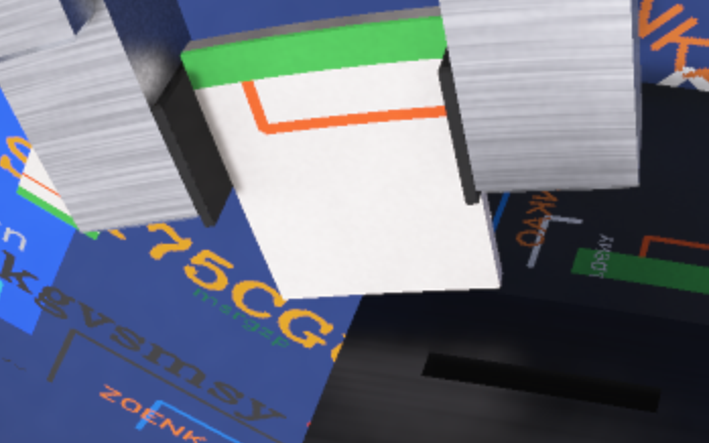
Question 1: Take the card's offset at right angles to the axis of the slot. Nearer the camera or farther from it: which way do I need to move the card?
Nearer the camera.

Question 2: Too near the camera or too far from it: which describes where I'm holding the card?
Too far from it.

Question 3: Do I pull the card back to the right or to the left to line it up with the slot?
right

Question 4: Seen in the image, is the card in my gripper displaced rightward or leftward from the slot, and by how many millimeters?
Leftward, 13 mm

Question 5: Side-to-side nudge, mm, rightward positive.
13 mm

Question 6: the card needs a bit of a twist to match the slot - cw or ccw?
cw

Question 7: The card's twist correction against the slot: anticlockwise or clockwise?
The twist correction is clockwise.

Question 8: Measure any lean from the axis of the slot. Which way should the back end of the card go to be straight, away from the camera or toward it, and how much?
Toward the camera, 5 degrees.

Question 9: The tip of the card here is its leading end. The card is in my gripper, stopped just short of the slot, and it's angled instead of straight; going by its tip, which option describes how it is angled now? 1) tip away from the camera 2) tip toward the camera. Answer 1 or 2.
2

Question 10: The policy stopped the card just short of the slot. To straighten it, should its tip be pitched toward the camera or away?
Its tip should be pitched away from the camera.

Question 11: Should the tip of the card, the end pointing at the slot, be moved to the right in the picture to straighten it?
No

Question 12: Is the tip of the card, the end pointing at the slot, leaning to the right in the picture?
Yes

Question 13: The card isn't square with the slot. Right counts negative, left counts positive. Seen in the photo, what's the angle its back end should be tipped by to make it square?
-2°
